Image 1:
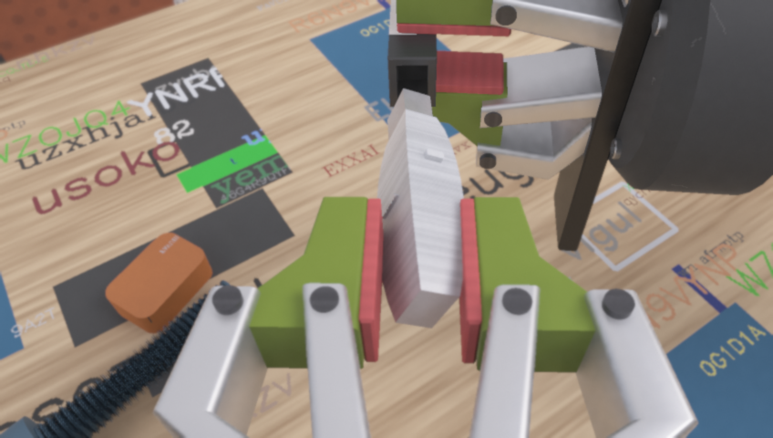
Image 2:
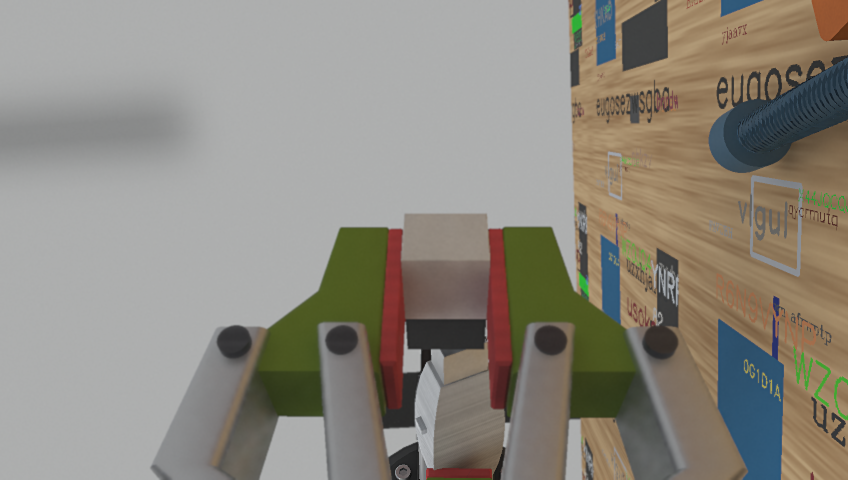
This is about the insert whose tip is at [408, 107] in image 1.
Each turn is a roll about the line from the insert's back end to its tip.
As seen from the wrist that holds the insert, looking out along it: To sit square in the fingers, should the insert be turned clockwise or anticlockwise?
Anticlockwise
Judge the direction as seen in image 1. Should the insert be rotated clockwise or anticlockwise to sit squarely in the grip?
Anticlockwise
